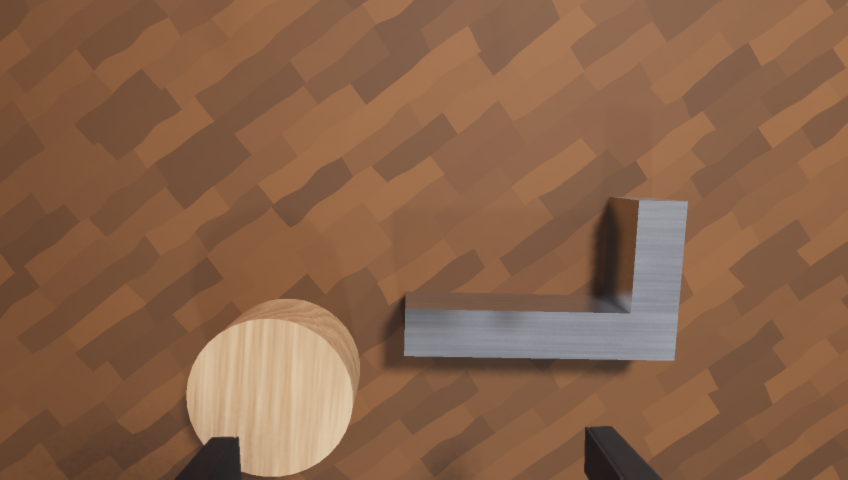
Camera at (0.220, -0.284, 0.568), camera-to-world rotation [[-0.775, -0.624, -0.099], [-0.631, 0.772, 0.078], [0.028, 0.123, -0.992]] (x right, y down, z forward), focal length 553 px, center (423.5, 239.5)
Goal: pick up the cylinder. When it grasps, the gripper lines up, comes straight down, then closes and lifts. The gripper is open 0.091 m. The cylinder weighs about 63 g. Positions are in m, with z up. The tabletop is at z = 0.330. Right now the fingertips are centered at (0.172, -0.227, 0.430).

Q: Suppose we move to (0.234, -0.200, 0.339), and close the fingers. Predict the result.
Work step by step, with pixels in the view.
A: Open fingertips: (145, 306) and (364, 301)
Their height above the table: 0.009 m
Way in: clear.
The fingers overlap it by 0.024 m from their tips.
They only catch its edge, so the first finger pushes it aside.
Answer: A finger catches its edge, and pushes it aside.
